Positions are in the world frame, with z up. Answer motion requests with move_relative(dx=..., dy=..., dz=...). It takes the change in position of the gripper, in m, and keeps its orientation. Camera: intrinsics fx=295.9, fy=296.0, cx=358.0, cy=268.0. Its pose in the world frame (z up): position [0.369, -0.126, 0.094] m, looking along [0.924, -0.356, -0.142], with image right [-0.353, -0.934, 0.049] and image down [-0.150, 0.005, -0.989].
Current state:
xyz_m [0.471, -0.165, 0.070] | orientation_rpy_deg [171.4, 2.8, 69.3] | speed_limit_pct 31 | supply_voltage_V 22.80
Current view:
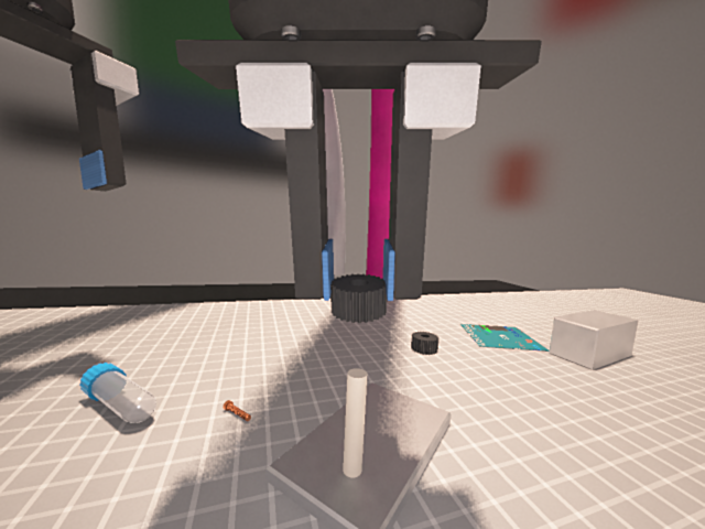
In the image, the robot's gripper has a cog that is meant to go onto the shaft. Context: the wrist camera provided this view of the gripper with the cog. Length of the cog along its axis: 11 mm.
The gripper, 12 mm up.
move_relative(dx=0.000, dy=0.000, dz=0.012)
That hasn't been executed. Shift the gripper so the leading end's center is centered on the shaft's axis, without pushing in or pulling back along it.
move_relative(dx=-0.013, dy=0.004, dz=0.000)
